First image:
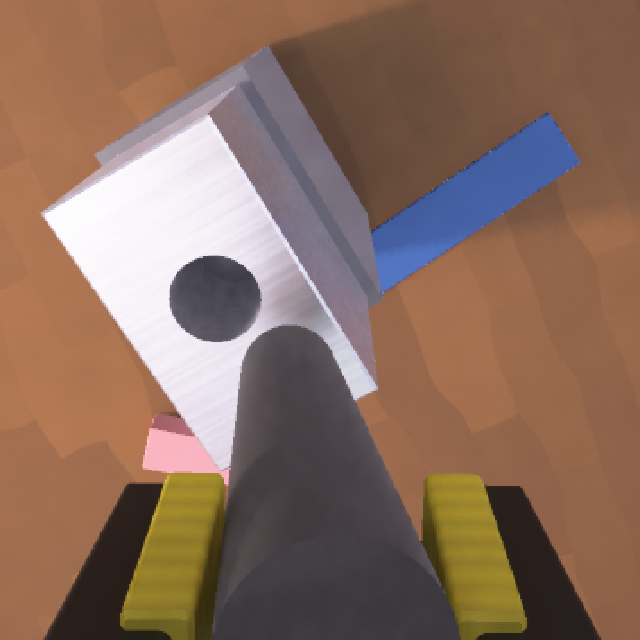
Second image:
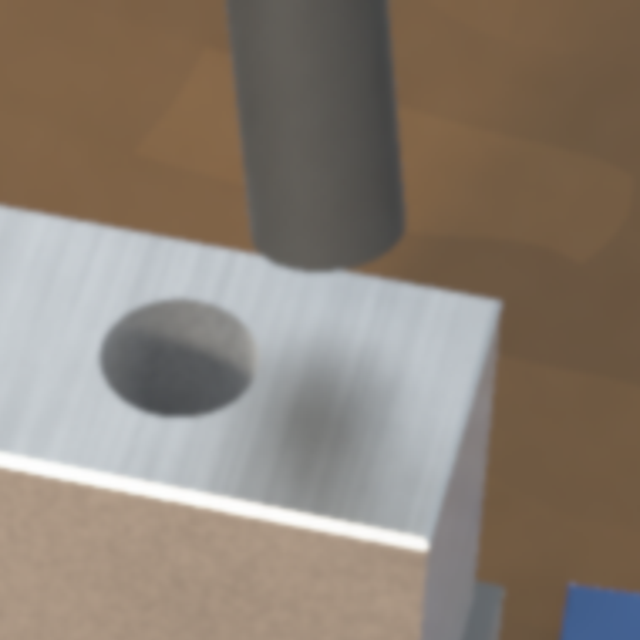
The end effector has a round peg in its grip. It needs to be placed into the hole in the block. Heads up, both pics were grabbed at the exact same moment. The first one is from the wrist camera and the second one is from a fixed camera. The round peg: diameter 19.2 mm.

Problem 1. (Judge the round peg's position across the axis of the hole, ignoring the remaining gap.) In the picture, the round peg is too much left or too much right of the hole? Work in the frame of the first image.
Too much right
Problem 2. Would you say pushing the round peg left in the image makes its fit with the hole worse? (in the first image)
No
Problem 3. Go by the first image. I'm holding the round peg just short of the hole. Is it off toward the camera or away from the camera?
It's off away from the camera.
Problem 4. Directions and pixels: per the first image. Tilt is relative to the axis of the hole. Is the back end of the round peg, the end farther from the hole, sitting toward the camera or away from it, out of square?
Toward the camera
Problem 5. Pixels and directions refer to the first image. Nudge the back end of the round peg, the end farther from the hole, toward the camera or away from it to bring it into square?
Away from it
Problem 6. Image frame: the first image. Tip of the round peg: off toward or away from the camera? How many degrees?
Away, 14°
